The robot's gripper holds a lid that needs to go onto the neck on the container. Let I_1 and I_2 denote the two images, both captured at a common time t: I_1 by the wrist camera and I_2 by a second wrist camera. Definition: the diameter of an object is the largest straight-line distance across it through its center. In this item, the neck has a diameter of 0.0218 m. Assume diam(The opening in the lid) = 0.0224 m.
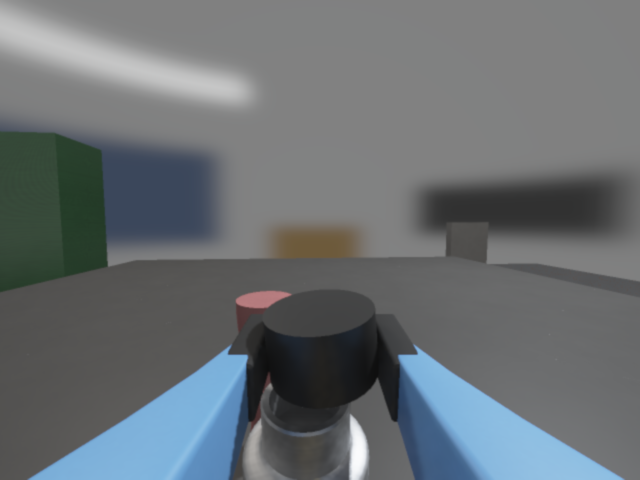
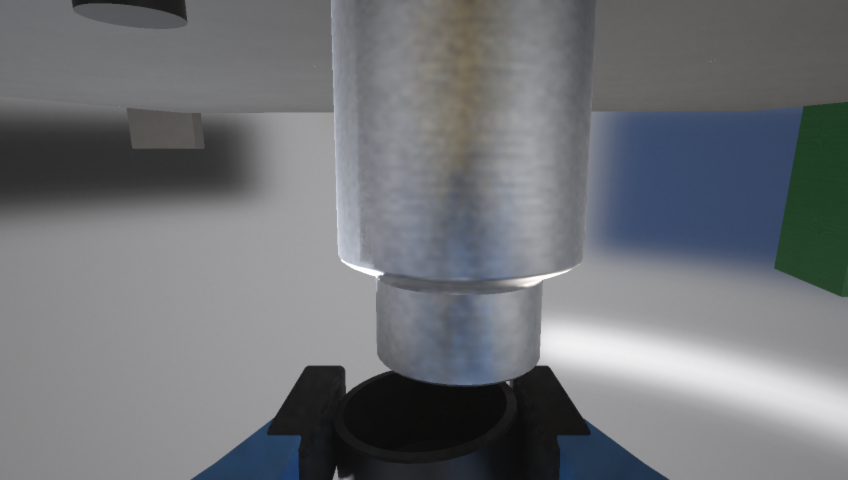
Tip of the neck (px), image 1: (306, 395)
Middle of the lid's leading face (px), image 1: (324, 367)
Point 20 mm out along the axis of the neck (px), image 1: (305, 317)
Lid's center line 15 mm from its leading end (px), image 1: (318, 308)
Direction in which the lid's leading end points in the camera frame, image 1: [0.09, 0.99, 0.15]
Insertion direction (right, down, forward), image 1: [0.00, 0.99, 0.15]
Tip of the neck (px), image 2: (457, 350)
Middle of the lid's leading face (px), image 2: (424, 402)
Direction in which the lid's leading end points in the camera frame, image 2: [-0.09, -0.99, -0.14]
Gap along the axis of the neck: 7.4 mm
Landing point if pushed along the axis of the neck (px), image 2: (424, 350)
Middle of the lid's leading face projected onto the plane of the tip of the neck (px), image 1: (324, 395)
